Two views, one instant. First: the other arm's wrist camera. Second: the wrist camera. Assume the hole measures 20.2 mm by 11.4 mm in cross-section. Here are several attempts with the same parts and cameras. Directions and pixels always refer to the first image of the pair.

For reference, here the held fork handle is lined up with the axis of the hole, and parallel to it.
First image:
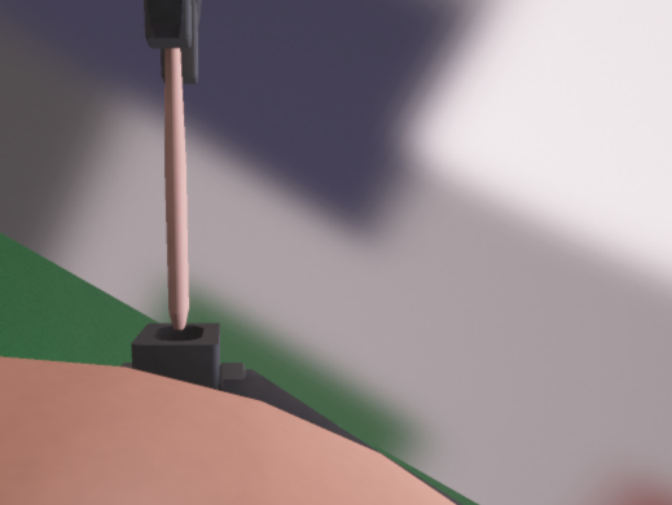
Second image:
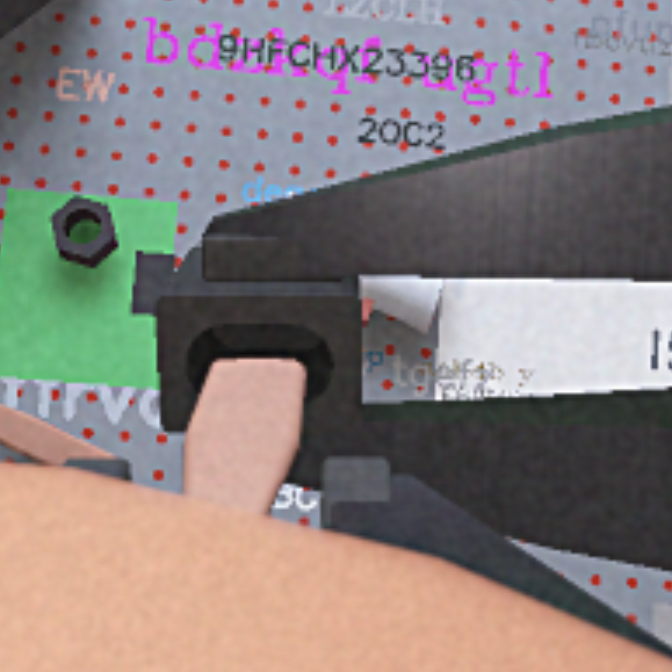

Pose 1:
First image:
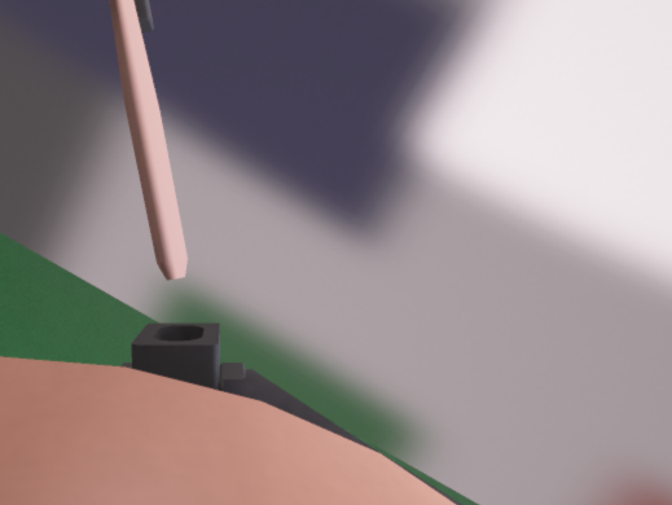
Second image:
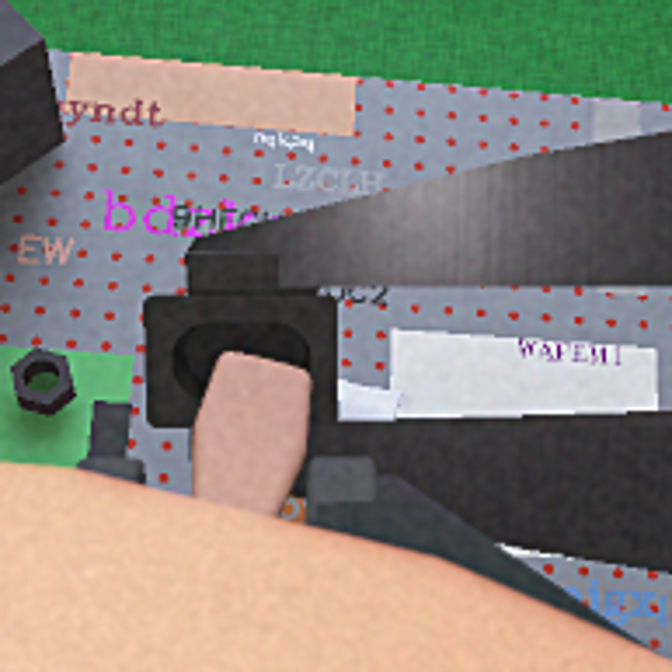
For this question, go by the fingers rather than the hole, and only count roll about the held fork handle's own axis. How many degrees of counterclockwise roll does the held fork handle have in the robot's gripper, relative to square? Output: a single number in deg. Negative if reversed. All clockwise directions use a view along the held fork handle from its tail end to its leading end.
-14.1

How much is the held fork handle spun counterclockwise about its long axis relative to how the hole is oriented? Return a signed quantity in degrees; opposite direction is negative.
-14.1

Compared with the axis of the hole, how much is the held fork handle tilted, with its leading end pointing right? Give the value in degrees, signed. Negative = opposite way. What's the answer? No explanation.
9.7
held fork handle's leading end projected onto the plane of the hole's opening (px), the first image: (177, 335)
